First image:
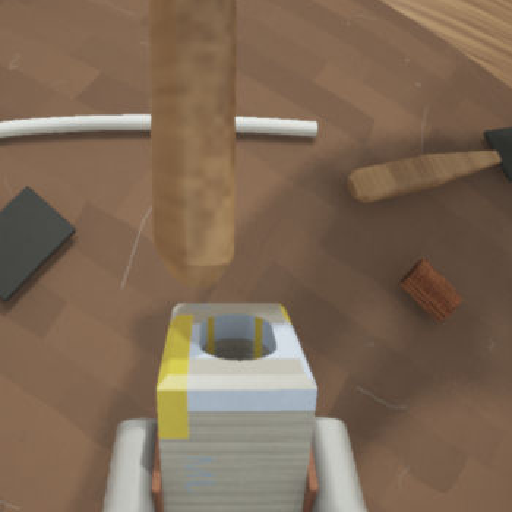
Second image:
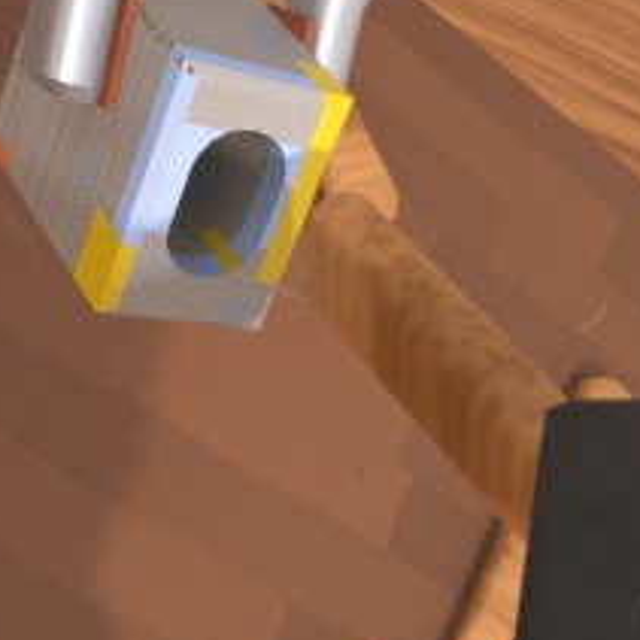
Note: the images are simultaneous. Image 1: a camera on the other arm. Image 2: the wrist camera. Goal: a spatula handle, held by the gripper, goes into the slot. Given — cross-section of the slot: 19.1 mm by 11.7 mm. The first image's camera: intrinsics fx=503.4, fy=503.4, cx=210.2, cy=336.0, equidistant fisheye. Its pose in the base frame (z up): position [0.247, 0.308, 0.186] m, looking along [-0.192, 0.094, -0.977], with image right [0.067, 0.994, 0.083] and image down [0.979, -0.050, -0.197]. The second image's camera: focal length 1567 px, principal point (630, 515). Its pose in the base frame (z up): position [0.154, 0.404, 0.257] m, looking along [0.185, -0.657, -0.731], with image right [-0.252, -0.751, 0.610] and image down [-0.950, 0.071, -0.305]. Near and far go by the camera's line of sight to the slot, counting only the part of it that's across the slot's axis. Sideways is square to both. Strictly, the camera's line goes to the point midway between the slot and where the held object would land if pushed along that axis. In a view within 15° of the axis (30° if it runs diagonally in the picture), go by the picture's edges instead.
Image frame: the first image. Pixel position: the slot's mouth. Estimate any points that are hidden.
(237, 334)
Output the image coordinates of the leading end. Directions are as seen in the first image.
(192, 276)
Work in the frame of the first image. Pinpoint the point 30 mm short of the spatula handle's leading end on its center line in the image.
(190, 63)
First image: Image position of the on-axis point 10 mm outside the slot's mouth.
(238, 272)
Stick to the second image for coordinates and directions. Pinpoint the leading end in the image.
(326, 238)
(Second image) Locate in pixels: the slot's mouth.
(227, 205)
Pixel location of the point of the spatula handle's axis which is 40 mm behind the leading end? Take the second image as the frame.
(510, 435)
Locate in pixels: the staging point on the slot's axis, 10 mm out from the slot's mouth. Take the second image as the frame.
(263, 251)
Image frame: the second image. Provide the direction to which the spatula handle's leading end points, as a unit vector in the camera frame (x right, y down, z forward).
[-0.56, -0.58, 0.59]
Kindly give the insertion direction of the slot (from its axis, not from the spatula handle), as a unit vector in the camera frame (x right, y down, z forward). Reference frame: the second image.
[-0.54, -0.62, 0.57]
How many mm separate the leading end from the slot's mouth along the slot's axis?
10 mm
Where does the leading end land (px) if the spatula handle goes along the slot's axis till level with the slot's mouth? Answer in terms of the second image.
(288, 192)
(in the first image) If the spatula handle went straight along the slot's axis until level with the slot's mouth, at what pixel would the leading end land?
(193, 342)
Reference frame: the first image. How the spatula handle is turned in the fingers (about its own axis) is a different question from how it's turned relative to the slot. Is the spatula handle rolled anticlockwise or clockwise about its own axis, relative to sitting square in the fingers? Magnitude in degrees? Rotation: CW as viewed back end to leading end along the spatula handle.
Clockwise, 6°
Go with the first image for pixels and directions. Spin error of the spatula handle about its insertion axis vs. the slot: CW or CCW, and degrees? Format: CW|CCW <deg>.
CCW 25
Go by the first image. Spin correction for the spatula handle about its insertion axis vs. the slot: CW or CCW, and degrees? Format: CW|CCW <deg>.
CW 25
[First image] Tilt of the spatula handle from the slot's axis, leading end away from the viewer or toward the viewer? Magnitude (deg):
Away, 3°
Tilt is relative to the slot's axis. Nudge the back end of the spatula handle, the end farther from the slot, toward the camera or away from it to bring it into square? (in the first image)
Away from it
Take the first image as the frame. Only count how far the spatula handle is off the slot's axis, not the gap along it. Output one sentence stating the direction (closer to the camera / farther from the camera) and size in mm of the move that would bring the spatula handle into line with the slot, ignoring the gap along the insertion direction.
Move it 3 mm farther from the camera.
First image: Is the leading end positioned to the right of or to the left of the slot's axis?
Left
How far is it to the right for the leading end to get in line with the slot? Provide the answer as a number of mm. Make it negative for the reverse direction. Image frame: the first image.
7
